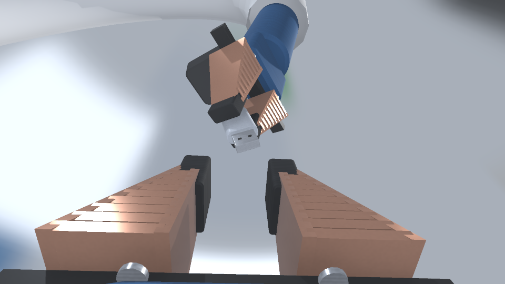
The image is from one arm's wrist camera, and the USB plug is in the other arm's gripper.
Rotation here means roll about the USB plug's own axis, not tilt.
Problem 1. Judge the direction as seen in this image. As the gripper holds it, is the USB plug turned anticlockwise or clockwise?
Clockwise
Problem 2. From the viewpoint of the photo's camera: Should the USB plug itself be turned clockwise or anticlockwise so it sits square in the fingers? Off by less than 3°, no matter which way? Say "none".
Anticlockwise
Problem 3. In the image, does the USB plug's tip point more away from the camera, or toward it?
Toward
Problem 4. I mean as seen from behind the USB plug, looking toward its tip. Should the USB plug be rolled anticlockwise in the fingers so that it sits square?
No
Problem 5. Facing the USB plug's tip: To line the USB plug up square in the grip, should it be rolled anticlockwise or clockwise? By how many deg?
19.5° anticlockwise
